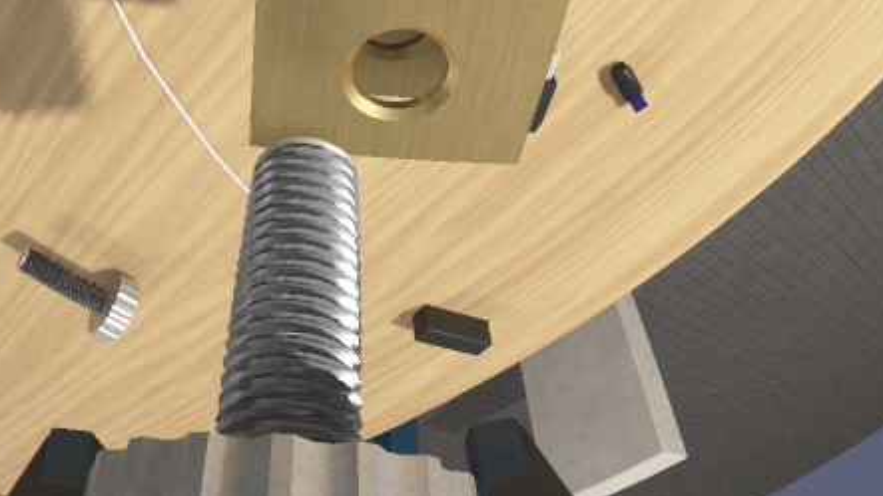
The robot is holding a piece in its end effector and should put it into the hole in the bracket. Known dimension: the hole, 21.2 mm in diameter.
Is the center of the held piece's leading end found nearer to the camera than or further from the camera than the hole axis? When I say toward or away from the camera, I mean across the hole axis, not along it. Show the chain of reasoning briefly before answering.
Tip at (305, 174), hole at (400, 75)
Gap along the axis ≈ 26.0 mm
Pushed straight in, it lands at (311, 90)
Its miss has a component of 13.2 px further from the camera
Scale that way ≈ 3.74 px/mm
Offset = 13.2 / 3.74 = 3.5 mm
Answer: Further
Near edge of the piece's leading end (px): (302, 137)
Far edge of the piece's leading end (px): (308, 207)
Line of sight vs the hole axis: 36 degrees
